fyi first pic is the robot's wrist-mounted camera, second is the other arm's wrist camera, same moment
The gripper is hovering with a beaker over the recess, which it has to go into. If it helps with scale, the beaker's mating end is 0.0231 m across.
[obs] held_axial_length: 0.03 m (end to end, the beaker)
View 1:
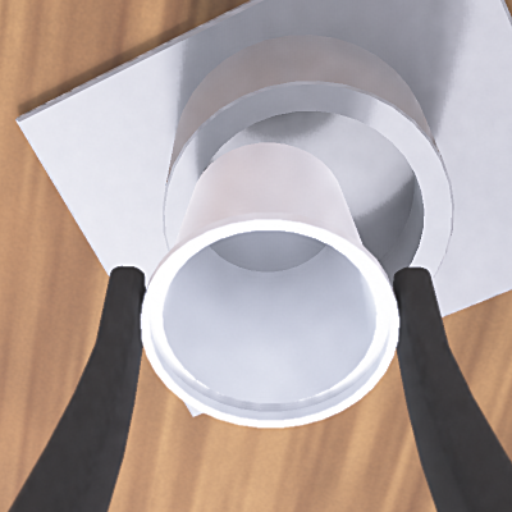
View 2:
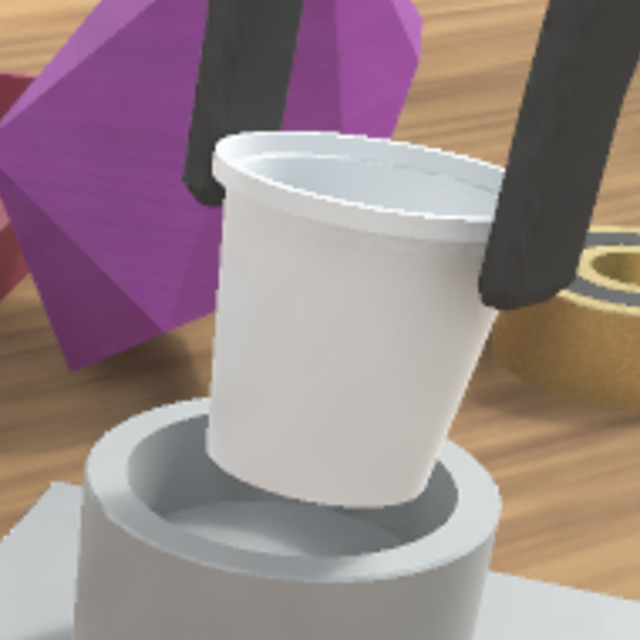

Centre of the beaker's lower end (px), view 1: (266, 210)
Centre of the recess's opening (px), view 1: (306, 220)
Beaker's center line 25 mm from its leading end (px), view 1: (268, 307)
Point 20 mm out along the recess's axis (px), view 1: (312, 278)
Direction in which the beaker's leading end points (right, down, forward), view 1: [0.09, -0.51, 0.86]
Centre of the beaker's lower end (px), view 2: (315, 463)
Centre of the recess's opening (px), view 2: (290, 478)
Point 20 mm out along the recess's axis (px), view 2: (314, 302)
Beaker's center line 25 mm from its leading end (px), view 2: (372, 223)
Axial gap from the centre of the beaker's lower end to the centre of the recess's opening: 5.4 mm
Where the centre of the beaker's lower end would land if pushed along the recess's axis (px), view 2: (308, 509)
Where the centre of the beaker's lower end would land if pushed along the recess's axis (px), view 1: (266, 196)
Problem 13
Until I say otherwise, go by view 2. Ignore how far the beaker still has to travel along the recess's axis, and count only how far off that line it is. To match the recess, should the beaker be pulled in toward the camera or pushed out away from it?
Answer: Pushed out
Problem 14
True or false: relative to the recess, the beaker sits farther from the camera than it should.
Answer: False
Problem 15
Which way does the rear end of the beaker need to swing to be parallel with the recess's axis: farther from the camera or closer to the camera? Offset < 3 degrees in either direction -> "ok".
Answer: Closer
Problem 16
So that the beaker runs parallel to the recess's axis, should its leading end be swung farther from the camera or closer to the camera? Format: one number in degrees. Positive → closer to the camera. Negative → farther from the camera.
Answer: -6
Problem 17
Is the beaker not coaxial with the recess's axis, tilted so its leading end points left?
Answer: Yes
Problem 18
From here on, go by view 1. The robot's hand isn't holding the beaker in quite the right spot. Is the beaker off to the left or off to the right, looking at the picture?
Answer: It's off to the left.
